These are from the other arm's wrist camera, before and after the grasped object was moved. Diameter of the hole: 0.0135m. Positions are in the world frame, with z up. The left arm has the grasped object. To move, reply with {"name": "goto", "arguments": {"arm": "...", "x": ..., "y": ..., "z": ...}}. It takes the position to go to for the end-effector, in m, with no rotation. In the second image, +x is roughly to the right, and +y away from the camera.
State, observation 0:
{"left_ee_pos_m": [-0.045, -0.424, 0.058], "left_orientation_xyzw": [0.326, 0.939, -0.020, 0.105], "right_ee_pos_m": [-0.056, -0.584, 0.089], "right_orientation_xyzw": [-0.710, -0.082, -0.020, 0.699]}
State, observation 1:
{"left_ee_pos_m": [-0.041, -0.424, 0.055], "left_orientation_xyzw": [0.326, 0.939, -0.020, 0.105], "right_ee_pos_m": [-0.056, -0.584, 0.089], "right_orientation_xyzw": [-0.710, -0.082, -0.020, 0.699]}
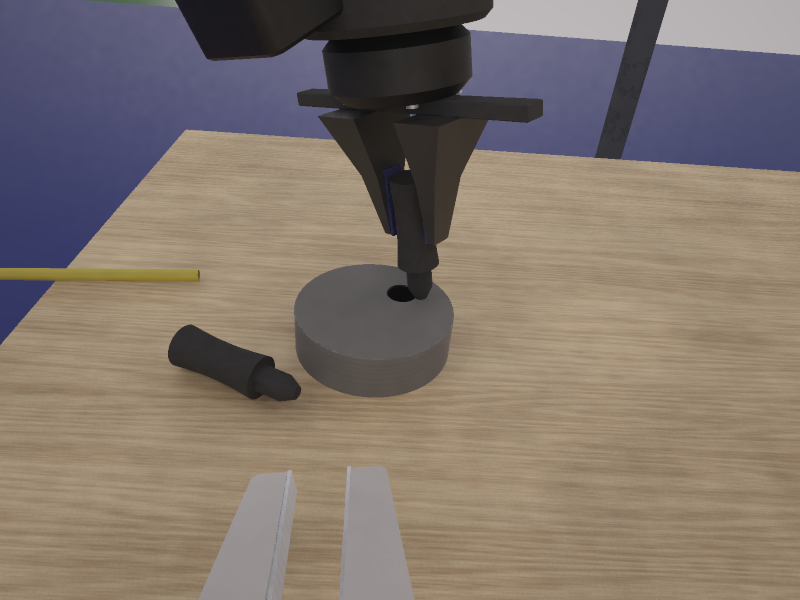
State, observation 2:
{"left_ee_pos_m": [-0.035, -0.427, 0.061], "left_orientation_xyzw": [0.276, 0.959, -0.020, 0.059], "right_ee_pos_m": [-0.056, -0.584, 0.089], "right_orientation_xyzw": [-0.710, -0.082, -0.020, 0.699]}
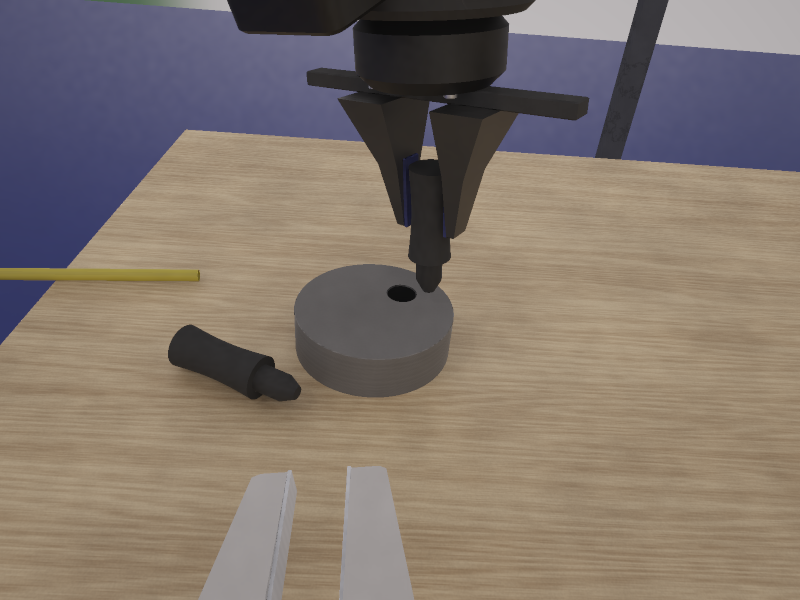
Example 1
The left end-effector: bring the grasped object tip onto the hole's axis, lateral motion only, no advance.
{"name": "goto", "arguments": {"arm": "left", "x": -0.047, "y": -0.422, "z": 0.061}}
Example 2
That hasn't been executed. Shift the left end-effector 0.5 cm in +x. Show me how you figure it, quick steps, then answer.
Now at [-0.035, -0.427, 0.061]
Move by [0.005, 0.000, 0.000]
x: -0.035 + 0.005 = -0.030
y: -0.427 + 0.000 = -0.427
z: 0.061 + 0.000 = 0.061
Answer: {"name": "goto", "arguments": {"arm": "left", "x": -0.030, "y": -0.427, "z": 0.061}}
